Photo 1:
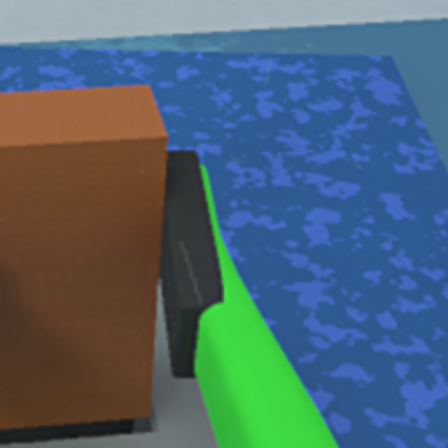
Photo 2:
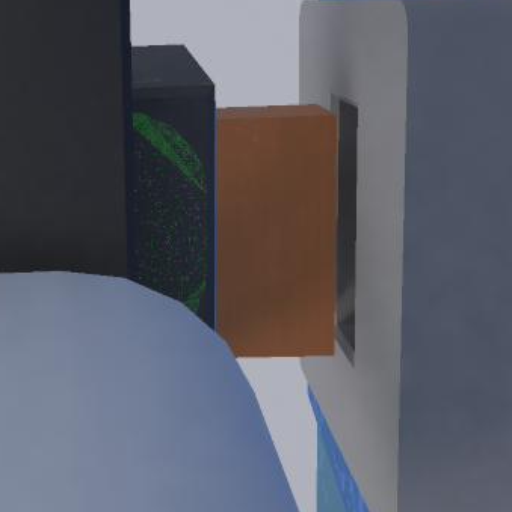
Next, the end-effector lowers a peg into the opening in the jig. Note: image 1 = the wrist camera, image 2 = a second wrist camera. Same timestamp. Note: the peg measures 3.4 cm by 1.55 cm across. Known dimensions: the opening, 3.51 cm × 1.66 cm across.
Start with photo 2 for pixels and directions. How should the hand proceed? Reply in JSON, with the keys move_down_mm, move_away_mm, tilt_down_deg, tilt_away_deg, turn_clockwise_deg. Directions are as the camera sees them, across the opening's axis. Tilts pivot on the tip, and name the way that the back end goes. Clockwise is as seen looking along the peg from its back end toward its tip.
{"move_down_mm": 0.0, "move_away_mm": 0.0, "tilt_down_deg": 0, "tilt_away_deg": 0, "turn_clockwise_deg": 0}
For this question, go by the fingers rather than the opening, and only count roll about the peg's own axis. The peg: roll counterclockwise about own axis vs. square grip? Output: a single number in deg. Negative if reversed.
5.7
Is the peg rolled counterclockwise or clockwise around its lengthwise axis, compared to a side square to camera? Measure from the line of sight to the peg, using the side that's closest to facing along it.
Clockwise
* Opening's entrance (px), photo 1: (52, 400)
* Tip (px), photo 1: (51, 391)
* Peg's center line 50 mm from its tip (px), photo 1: (50, 170)
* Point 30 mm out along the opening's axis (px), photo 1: (51, 277)
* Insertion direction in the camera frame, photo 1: [0.01, 0.86, 0.51]
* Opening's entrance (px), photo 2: (342, 225)
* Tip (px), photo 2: (325, 226)
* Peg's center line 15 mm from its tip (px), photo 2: (220, 229)
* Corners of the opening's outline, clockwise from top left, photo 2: (332, 99), (356, 110), (352, 360), (330, 324)
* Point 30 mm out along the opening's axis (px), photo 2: (134, 232)
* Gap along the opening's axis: 2 mm
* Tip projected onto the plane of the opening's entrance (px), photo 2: (342, 225)
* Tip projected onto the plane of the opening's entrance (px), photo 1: (52, 400)
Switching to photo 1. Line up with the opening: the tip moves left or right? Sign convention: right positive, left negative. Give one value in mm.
0
